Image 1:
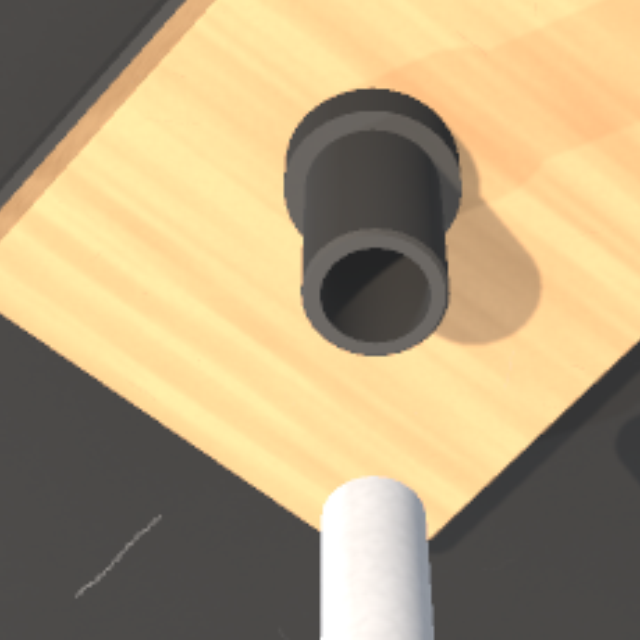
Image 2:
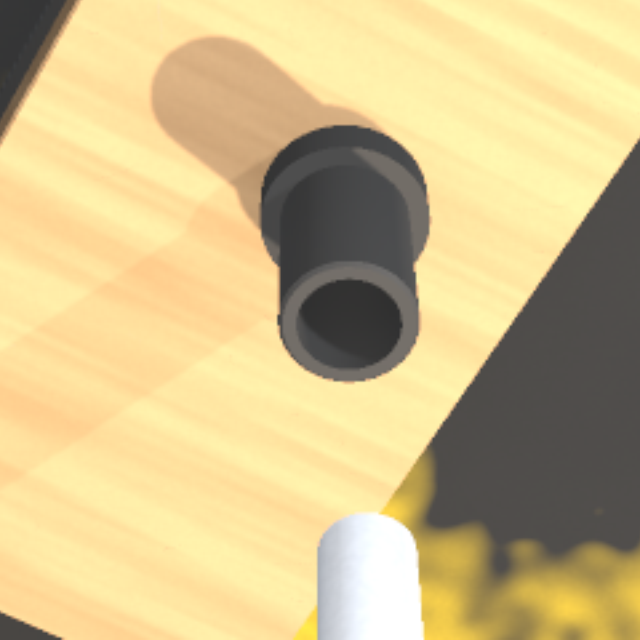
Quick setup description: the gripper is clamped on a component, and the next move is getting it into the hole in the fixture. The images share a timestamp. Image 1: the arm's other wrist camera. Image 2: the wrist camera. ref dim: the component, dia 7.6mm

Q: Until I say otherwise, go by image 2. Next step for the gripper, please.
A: It's lined up and straight, so guide it straight in.
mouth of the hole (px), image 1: (375, 295)
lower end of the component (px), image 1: (373, 519)
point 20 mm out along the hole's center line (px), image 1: (379, 441)
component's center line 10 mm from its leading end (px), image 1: (376, 618)
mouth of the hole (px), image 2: (349, 324)
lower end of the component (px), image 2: (367, 553)
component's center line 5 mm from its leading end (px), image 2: (368, 599)
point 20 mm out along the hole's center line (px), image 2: (354, 466)
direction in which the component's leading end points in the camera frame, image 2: [0.02, -0.35, 0.94]
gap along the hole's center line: 29.7 mm
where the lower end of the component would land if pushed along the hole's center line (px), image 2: (356, 329)
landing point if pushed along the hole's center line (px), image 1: (369, 289)
